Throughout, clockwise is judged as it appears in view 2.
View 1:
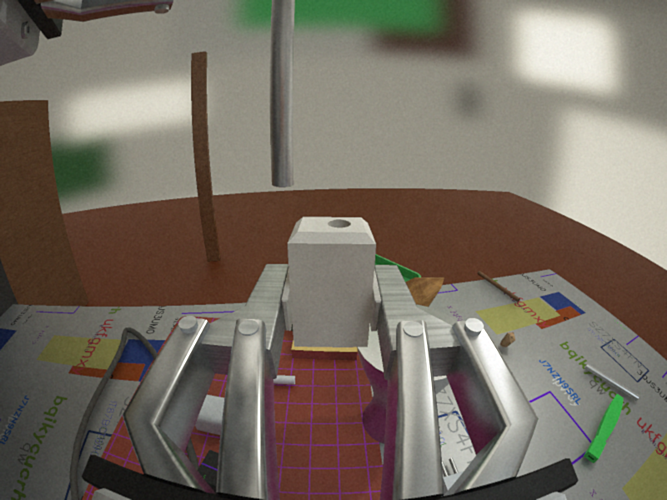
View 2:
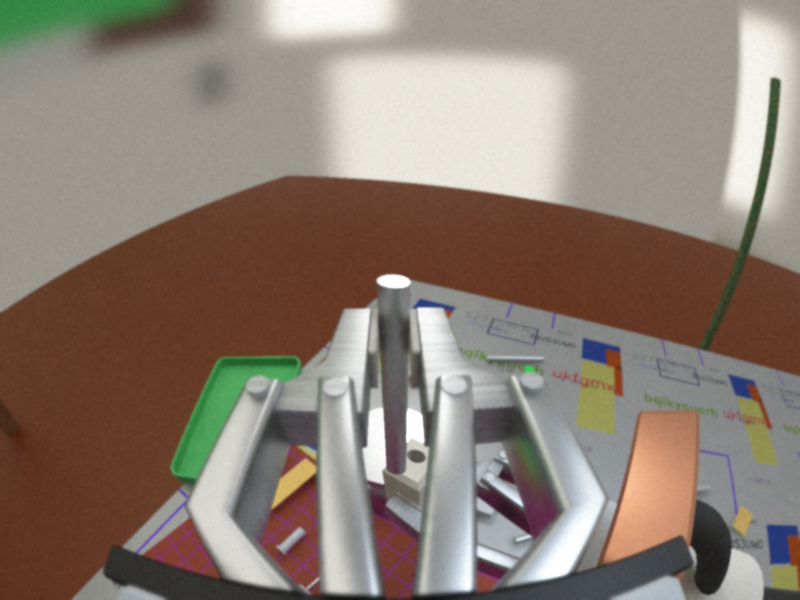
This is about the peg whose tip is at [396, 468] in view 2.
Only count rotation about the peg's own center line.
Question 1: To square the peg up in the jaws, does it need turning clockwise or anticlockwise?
Anticlockwise

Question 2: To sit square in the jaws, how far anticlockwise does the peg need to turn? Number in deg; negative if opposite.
17.2
